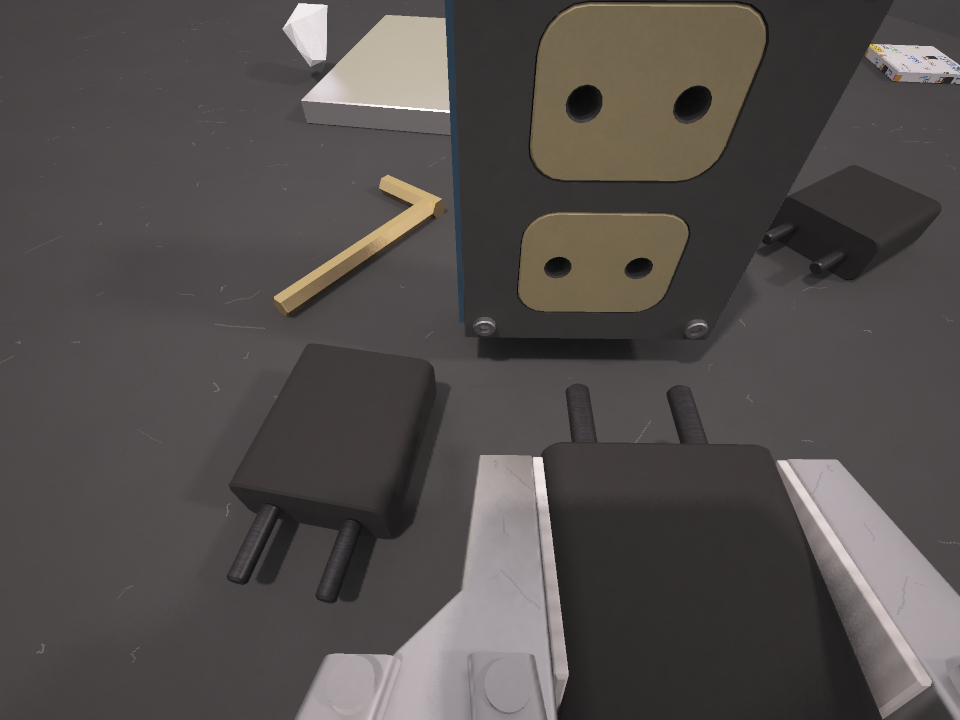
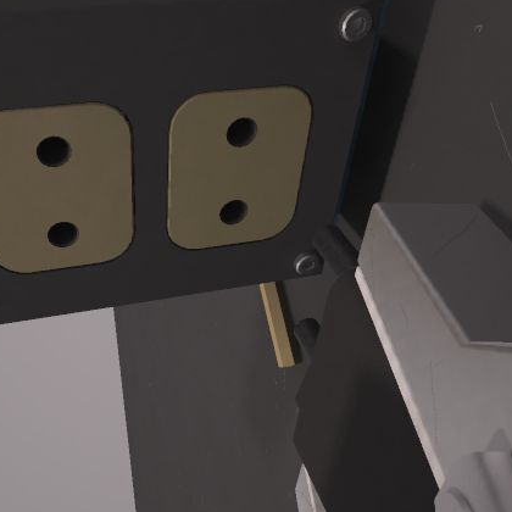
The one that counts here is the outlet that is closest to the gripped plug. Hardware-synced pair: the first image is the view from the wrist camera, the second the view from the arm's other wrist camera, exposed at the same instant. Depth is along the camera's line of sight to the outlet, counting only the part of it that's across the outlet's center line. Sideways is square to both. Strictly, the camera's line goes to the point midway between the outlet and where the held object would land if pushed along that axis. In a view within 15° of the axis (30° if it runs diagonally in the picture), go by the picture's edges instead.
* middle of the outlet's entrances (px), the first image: (598,268)
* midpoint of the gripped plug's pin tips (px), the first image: (627,389)
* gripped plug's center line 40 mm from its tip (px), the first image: (681,629)
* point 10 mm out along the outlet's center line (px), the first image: (604,297)
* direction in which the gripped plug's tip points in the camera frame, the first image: [0.02, -0.77, 0.64]
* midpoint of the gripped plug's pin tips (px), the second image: (313,282)
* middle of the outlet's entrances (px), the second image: (237,174)
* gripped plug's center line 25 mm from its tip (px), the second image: (402,413)
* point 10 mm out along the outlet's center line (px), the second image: (255,200)
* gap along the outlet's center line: 35.1 mm
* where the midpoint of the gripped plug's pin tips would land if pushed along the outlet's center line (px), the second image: (238,172)
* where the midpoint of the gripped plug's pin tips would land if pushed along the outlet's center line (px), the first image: (600,268)
